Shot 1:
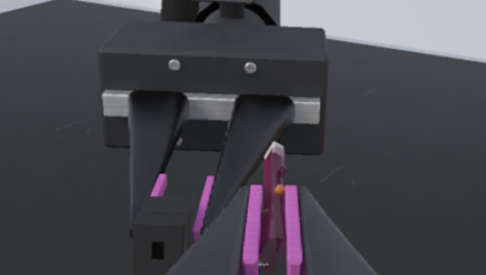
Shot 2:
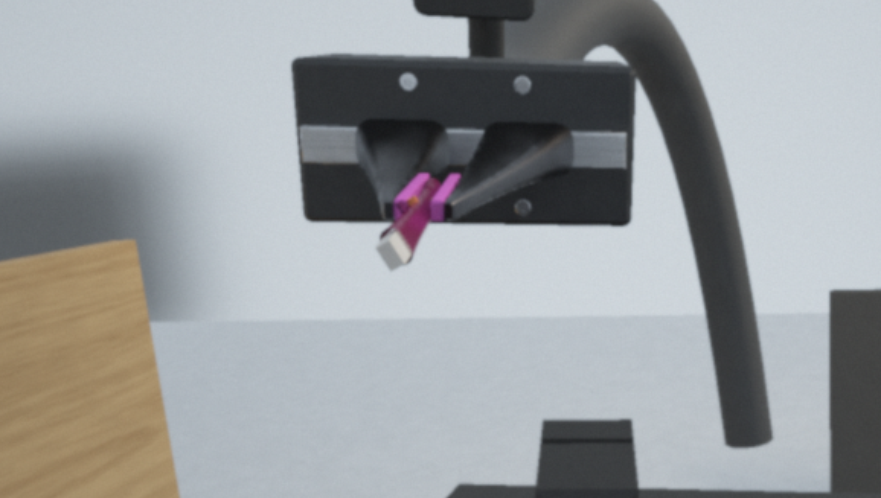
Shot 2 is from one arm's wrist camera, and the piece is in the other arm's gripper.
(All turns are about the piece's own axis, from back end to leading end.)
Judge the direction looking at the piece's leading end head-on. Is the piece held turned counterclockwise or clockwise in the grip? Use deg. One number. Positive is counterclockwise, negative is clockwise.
30.1
